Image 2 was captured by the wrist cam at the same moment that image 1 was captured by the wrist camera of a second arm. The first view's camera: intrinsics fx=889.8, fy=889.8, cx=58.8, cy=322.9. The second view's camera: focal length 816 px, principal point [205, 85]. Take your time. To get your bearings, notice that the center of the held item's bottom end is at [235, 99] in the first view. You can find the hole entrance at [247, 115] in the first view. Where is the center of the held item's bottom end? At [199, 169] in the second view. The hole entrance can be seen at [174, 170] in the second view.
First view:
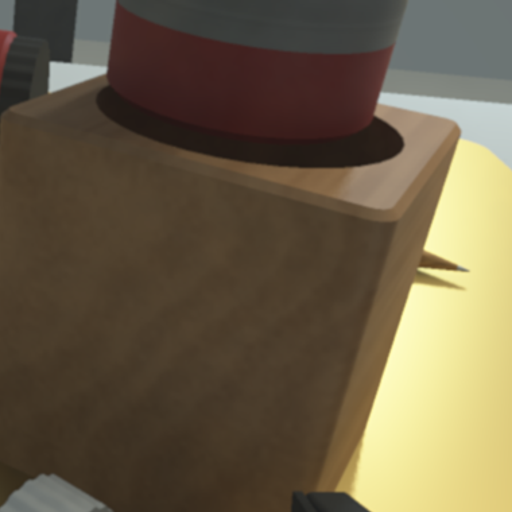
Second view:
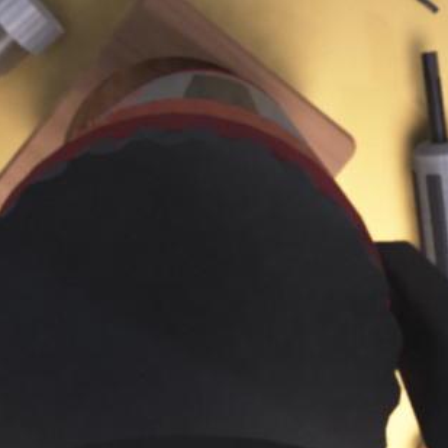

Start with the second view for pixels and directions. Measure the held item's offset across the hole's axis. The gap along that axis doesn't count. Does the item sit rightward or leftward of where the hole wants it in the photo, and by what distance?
Rightward, 7.0 mm
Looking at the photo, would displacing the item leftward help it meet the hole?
Yes
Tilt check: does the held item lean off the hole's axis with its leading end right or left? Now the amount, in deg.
right, 3°
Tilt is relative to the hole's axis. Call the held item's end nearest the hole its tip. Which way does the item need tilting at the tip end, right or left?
Left
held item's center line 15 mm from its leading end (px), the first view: [250, 28]
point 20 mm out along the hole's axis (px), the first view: [266, 16]
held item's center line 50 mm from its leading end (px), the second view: [194, 209]
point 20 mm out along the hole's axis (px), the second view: [173, 183]
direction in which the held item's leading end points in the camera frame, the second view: [0.02, -0.07, 1.00]
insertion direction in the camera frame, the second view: [-0.03, -0.07, 1.00]
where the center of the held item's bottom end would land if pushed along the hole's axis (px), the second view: [199, 168]
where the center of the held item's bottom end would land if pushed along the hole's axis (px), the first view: [234, 105]
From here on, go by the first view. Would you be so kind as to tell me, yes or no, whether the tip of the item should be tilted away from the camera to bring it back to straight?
No
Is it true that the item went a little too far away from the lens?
Yes
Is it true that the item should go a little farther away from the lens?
No
